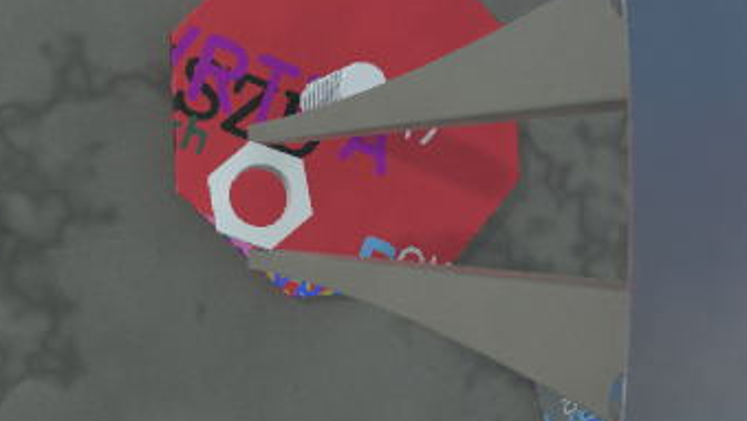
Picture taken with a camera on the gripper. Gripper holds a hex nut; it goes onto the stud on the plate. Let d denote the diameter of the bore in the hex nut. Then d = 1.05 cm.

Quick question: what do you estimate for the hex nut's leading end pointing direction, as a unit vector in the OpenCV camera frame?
[0.06, 0.07, 1.00]
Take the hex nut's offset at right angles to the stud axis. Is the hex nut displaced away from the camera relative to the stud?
No
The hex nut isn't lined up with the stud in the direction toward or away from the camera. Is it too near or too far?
Too near
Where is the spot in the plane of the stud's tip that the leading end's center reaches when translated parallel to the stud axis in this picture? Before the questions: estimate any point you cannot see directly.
[254, 198]
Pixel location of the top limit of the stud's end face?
[359, 62]
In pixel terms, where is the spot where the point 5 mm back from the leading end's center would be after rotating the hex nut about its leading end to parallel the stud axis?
[264, 198]
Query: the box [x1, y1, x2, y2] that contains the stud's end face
[340, 62, 388, 114]
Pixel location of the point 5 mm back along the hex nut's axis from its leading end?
[259, 196]
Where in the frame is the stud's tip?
[364, 88]
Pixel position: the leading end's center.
[257, 198]
